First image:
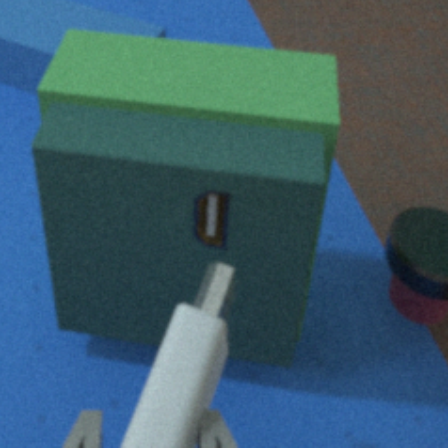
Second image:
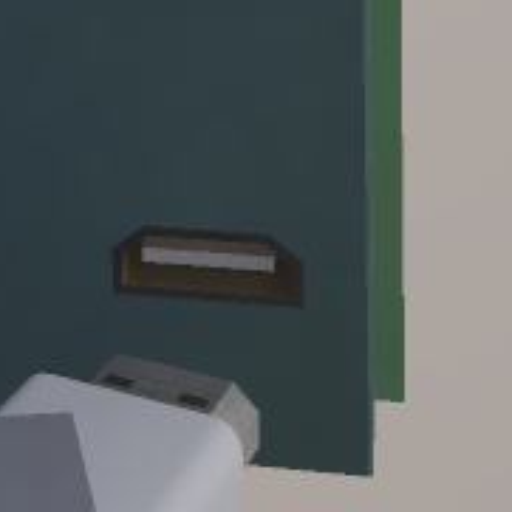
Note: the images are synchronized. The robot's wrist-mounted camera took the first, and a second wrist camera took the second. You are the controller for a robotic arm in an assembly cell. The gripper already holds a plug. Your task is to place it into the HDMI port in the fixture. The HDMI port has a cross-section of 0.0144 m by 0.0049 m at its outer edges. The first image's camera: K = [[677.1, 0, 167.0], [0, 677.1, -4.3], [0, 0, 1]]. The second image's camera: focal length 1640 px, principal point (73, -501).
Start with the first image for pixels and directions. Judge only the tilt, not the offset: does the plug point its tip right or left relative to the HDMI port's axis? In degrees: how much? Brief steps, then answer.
Tip at (222, 278)
20 mm back along its center line: (179, 395)
If it were straight, that would be at (209, 392)
The difference has a component of 29.5 px left
At about 6.43 px/mm, that's 29.5 / 6.43 = 4.6 mm
Its rear end leans asin(4.6 / 20) = 13° that way, so its tip points right
Answer: 13° right
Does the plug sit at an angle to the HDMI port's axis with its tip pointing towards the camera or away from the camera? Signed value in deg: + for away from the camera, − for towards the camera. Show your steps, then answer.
If it were straight, the plug would be seen about 55° from end-on
It's seen about 70° from end-on
Its rear end leans 70 - 55 = 15° away from the camera, so its tip points towards the camera
Answer: -15
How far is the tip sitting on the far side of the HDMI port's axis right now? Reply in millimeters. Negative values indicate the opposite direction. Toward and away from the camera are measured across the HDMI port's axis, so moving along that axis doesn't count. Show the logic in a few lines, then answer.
The first image: tip at (222, 278), HDMI port at (211, 219)
The second image: tip at (174, 395), HDMI port at (206, 265)
Let g be the gap along the axis, d the offset away from the first image's camera, and s the offset to the right in the first image
s ≈ 3.4 mm
In the first image it looks 9.5 mm out along the axis: 0.77 g + 0.63 d - 0.01 s = 9.5
In the second image it looks -0.9 mm across the axis (right is positive): -0.99 d + 0.12 s = -0.9
Solving: g = 11.3 mm, d = 1.3 mm
Answer: 1.3
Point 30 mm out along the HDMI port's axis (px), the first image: (188, 375)
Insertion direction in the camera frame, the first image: [0.17, -0.53, 0.83]
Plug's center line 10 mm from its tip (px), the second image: (125, 457)
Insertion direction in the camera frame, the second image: [0.18, -0.20, 0.96]
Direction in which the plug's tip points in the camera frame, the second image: [0.42, 0.04, 0.91]
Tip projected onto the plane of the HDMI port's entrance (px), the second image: (190, 299)
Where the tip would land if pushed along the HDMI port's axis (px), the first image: (228, 227)
